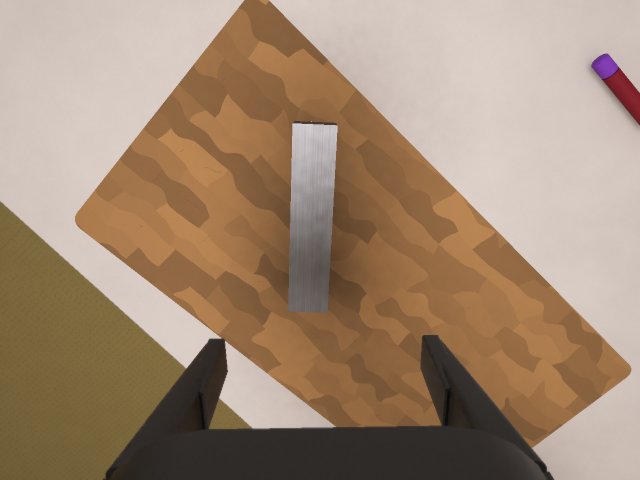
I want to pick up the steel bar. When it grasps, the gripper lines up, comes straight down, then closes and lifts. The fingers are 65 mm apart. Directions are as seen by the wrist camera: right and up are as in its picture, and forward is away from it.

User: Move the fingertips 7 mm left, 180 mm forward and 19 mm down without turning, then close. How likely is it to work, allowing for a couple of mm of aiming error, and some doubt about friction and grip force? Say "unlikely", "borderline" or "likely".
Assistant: unlikely

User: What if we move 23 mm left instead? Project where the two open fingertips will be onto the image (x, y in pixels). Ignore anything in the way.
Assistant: [159, 355] and [353, 352]

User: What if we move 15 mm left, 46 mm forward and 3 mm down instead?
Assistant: [215, 335] and [363, 332]

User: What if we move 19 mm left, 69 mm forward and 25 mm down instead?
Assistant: [218, 370] and [350, 367]

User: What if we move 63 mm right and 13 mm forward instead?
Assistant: [406, 345] and [585, 342]
